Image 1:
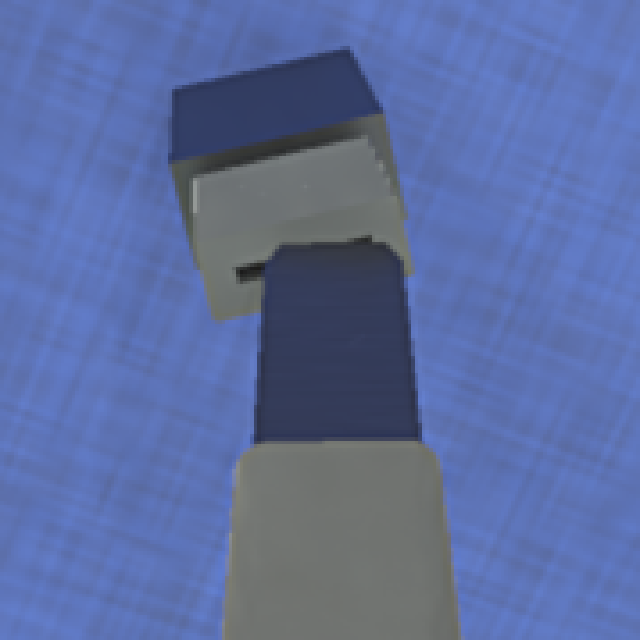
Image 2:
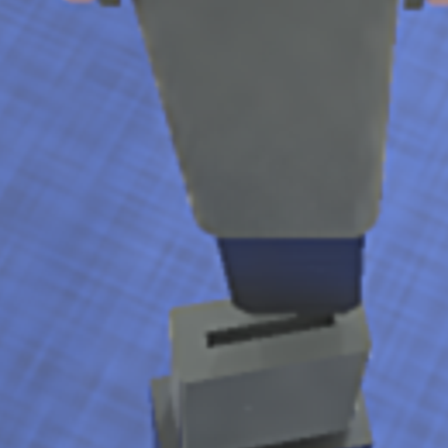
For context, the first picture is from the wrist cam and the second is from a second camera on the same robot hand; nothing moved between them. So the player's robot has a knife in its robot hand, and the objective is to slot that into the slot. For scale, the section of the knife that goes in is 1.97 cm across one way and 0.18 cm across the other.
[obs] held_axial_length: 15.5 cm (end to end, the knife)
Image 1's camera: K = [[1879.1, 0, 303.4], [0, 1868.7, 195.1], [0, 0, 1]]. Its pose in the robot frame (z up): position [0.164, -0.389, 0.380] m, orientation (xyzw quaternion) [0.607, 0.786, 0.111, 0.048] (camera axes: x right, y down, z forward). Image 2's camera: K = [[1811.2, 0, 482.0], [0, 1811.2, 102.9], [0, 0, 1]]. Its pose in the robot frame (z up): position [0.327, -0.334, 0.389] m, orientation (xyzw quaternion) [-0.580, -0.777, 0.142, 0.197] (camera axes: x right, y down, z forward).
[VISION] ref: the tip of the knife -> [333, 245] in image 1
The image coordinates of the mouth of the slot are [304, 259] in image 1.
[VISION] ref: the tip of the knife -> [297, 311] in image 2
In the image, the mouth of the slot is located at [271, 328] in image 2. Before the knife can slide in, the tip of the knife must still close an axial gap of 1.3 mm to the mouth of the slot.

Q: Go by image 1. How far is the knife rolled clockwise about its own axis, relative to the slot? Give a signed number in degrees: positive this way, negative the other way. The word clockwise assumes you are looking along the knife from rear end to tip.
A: 11
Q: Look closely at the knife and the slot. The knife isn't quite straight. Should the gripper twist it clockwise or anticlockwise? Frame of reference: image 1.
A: anticlockwise
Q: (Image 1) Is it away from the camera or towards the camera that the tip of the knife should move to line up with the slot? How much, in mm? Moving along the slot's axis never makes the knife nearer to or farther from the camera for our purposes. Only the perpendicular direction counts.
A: 1 mm away
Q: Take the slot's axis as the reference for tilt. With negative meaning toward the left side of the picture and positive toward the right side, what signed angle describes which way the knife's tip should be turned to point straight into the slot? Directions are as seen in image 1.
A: -6°
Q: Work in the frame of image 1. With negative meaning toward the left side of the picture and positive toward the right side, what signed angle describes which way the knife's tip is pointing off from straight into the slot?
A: +6°
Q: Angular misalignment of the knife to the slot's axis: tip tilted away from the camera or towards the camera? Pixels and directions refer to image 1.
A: towards
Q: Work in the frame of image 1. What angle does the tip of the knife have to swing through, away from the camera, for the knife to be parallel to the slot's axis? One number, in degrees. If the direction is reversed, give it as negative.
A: 7
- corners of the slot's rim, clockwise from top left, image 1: [234, 267], [371, 235], [375, 252], [238, 284]
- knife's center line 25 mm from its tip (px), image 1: [335, 318]
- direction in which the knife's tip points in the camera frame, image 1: [0.01, -0.37, 0.93]
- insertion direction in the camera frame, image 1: [-0.06, -0.23, 0.97]
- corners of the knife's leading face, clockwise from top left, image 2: [250, 309], [345, 308], [345, 314], [250, 314]
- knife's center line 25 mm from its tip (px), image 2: [294, 275]
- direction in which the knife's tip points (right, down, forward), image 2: [-0.08, 0.32, 0.94]
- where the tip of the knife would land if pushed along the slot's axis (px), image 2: [297, 314]
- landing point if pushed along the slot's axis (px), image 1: [332, 242]
